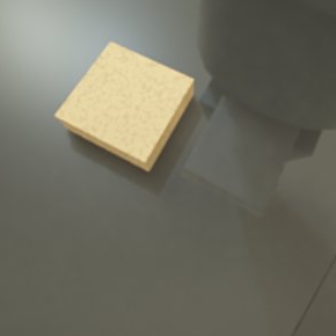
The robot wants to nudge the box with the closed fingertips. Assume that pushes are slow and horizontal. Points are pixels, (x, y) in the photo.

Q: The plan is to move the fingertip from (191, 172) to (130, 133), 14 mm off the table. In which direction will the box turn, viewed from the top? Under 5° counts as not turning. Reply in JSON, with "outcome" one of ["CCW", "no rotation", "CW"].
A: {"outcome": "CW"}
